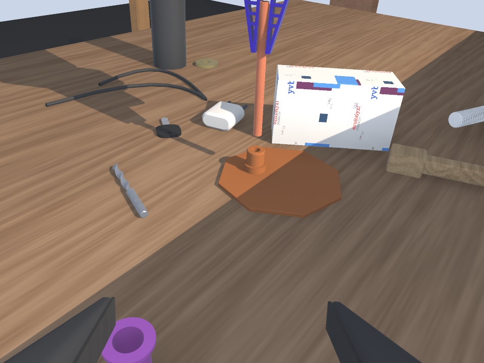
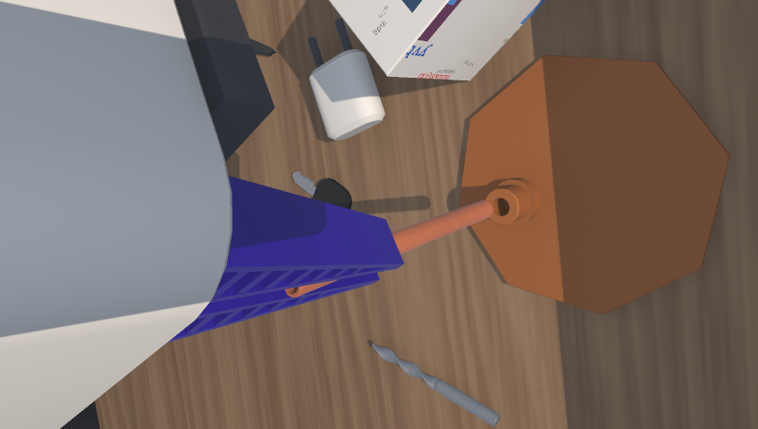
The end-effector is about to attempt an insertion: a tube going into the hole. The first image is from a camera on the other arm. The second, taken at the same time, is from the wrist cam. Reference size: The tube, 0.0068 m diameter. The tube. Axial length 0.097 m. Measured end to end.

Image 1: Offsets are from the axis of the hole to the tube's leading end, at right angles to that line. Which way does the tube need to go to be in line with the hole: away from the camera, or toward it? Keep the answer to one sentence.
It needs to go toward the camera.

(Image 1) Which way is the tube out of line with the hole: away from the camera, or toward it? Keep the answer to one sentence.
It is out of line away from the camera.
